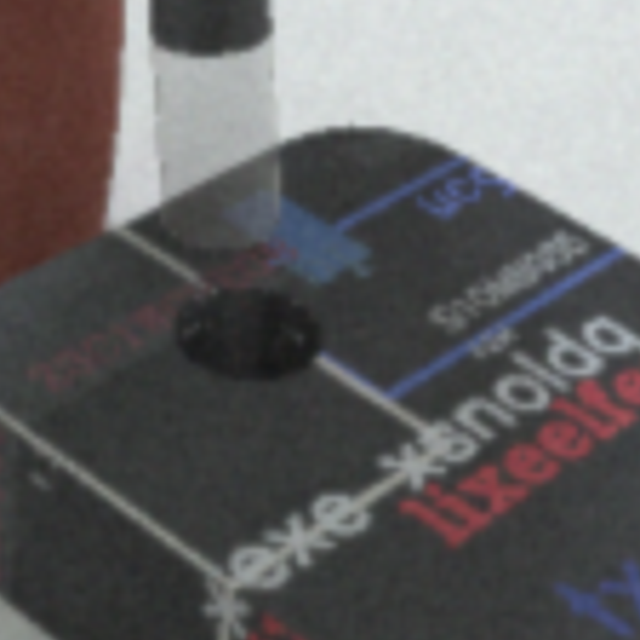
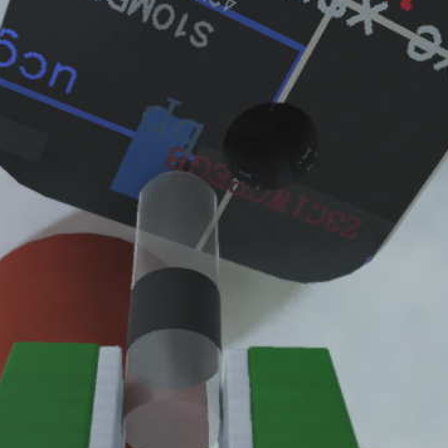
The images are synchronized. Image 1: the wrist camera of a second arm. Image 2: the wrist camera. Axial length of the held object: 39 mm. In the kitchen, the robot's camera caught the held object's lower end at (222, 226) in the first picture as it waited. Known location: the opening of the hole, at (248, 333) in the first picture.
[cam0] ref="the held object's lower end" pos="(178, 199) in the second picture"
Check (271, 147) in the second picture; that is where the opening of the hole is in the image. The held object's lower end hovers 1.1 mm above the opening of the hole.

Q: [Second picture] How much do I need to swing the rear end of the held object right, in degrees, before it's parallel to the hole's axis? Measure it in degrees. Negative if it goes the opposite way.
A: 7

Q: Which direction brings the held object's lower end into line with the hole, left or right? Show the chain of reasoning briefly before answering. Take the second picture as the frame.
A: Leading end at (178, 199), hole at (271, 147)
Gap along the axis ≈ 1.1 mm
Pushed straight in, it lands at (177, 195)
Its miss has a component of 101.9 px left
Scale that way ≈ 7.18 px/mm
Offset = 101.9 / 7.18 = 14.2 mm
So: right

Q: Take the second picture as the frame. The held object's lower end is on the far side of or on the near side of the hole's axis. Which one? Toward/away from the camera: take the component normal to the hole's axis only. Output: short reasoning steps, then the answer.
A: The second picture: leading end at (178, 199), hole at (271, 147)
The first picture: leading end at (222, 226), hole at (248, 333)
Let g be the gap along the axis, d the offset away from the second picture's camera, and s the offset to the right in the second picture
s ≈ -14.2 mm
In the second picture it looks 2.2 mm out along the axis: 0.48 g + 0.87 d + 0.12 s = 2.2
In the first picture it looks 9.5 mm out along the axis: 0.8 g + 0.02 d - 0.61 s = 9.5
Solving: g = 0.9 mm, d = 4.0 mm
So: far side

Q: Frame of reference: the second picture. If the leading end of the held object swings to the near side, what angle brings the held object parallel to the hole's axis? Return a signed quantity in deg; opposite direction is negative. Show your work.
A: If it were straight, the held object would be seen about 30° from end-on
It's seen about 39° from end-on
Its rear end leans 39 - 30 = 9° to the far side, so its leading end points to the near side
So: -9
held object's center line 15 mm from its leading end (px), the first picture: (214, 77)
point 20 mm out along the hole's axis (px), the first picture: (268, 142)
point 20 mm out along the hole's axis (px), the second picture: (298, 224)
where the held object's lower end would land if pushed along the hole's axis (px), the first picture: (221, 235)
